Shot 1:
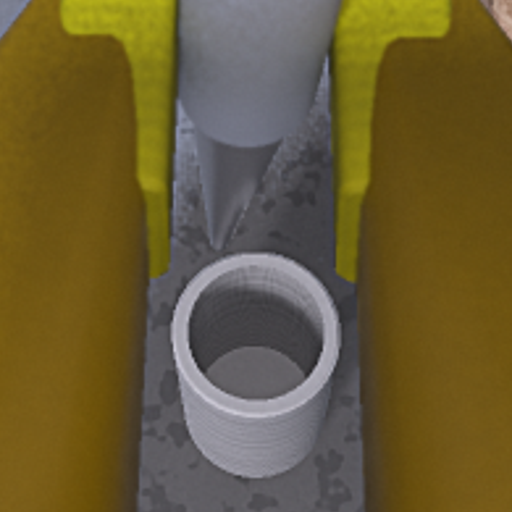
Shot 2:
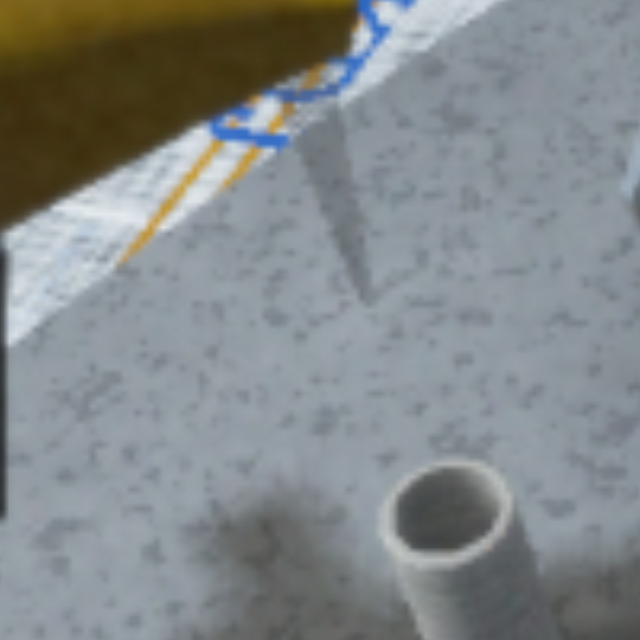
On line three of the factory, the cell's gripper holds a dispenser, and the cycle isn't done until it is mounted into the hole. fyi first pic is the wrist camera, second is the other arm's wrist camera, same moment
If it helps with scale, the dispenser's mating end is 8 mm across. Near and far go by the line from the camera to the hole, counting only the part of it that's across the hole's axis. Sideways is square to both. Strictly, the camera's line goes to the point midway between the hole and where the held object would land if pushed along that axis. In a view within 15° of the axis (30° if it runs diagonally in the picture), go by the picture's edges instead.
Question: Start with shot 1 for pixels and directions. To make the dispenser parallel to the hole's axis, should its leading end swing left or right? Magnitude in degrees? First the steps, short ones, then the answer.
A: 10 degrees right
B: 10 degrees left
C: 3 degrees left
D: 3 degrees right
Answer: Leading end at (219, 242)
50 mm back along its center line: (255, 26)
If it were straight, that would be at (207, 27)
The difference has a component of 47.7 px right
At about 15.82 px/mm, that's 47.7 / 15.82 = 3.0 mm
Its rear end leans asin(3.0 / 50) = 3° that way, so its leading end points left
Answer: D

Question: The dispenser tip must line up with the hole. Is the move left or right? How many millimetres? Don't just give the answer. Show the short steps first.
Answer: Leading end at (219, 242), hole at (255, 332)
Gap along the axis ≈ 34.8 mm
Pushed straight in, it lands at (224, 331)
Its miss has a component of 31.8 px left
Scale that way ≈ 9.42 px/mm
Offset = 31.8 / 9.42 = 3.4 mm
Answer: Right, 3.4 mm
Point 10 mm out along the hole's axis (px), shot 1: (256, 309)
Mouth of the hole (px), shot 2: (446, 510)
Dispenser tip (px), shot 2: (368, 302)
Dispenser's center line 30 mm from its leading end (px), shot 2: (311, 111)
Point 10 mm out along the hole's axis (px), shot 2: (428, 458)
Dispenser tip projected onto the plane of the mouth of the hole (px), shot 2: (434, 494)
